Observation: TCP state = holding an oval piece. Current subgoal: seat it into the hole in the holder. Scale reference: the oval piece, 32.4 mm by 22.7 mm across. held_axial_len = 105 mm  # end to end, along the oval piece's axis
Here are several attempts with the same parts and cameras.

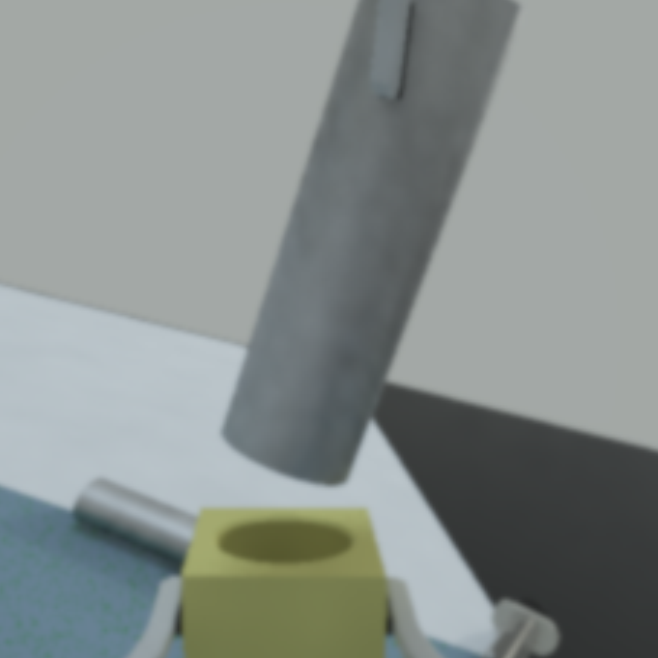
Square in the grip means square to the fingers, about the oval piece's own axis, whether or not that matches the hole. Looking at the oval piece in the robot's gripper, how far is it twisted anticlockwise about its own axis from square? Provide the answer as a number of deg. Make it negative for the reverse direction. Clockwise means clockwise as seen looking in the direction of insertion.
9
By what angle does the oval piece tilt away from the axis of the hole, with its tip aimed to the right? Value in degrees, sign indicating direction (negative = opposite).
-18
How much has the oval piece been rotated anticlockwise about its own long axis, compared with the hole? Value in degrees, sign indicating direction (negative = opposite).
-16
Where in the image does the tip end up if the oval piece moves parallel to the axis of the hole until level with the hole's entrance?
(284, 537)

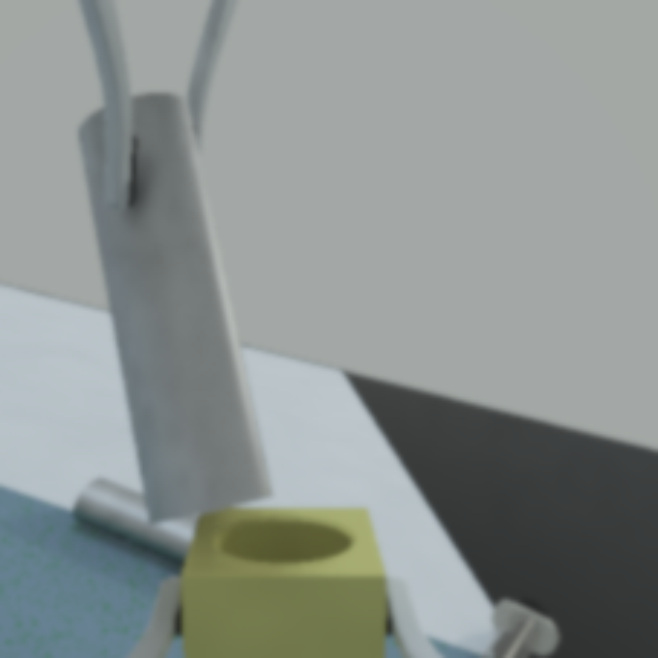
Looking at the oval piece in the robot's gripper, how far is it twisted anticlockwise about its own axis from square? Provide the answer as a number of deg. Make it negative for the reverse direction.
8
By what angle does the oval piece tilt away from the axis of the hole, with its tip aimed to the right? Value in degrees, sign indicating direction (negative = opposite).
12
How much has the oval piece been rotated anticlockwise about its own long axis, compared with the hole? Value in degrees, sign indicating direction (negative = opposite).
-18
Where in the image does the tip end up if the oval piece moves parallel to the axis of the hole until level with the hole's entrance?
(211, 534)

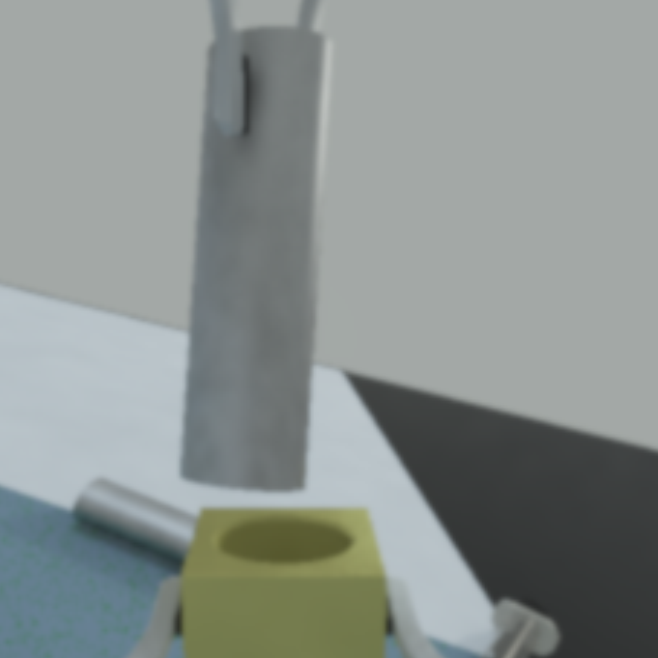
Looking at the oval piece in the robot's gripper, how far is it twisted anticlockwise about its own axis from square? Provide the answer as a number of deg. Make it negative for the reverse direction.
0
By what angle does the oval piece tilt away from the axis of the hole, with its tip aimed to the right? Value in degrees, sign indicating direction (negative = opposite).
-4
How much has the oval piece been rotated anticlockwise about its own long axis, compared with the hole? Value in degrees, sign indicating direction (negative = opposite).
-28
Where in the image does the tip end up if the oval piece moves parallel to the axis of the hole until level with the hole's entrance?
(241, 537)

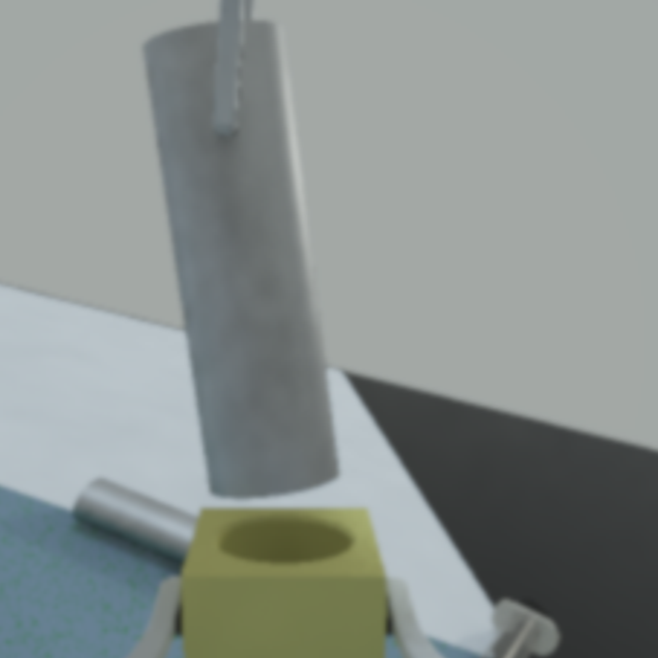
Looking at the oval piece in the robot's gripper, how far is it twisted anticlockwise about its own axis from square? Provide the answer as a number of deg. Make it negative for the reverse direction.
1
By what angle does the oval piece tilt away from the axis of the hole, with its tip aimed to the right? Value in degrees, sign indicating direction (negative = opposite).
8
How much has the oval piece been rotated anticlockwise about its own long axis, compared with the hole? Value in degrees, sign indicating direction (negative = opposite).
0
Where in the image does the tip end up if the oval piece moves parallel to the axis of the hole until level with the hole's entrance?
(274, 528)
